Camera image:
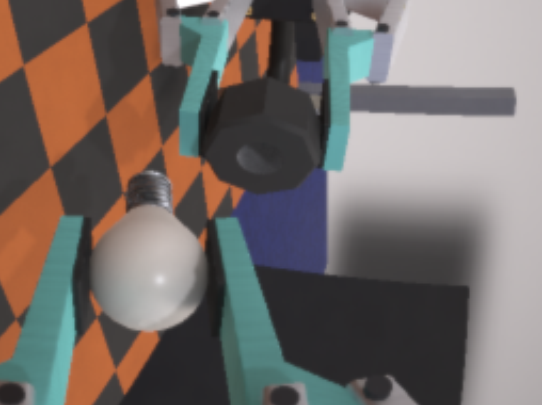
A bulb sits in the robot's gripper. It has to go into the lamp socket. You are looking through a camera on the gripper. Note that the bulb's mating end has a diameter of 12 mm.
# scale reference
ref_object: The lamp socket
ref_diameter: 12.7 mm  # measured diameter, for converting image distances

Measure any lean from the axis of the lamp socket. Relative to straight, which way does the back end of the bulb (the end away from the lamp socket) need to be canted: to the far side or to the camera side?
Far side
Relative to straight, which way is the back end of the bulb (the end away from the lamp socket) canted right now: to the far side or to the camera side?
Camera side
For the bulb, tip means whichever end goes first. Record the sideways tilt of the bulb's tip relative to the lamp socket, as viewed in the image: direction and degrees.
Left, 13°
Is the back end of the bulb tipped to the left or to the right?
right
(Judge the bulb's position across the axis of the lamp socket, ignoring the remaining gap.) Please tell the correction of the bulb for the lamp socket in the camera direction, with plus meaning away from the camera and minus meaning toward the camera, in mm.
-5 mm
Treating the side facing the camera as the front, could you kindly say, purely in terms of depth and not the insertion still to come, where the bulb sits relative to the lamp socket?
Behind it
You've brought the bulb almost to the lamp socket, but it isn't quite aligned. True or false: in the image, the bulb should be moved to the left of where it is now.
False
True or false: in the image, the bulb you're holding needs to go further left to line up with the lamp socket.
False
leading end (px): (149, 184)
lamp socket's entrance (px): (260, 158)
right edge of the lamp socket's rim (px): (283, 163)
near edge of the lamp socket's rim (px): (265, 143)
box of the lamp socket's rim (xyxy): [237, 142, 283, 174]
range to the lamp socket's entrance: 15.7 cm
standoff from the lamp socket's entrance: 13 mm
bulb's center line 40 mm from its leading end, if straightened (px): (105, 317)
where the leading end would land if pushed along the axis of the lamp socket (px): (160, 149)
